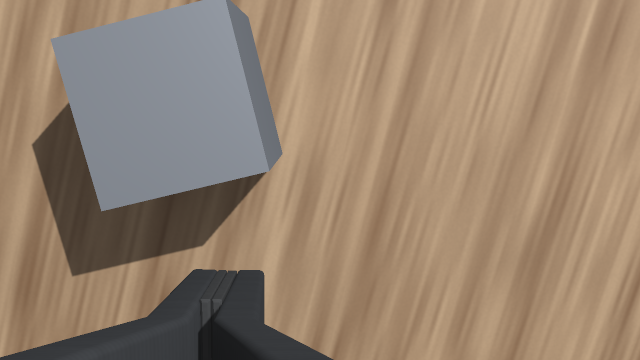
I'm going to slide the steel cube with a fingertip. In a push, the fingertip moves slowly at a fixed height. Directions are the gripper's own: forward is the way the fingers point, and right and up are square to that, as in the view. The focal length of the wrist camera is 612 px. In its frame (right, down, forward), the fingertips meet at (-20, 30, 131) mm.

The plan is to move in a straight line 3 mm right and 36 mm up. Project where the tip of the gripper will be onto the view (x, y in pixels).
(242, 152)

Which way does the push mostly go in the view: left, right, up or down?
up

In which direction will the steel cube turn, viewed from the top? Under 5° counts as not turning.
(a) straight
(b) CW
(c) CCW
c

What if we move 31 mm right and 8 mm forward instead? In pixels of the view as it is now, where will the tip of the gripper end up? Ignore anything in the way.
(369, 309)

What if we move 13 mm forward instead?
(237, 298)

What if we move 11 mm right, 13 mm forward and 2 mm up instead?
(282, 294)

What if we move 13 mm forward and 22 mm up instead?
(236, 209)
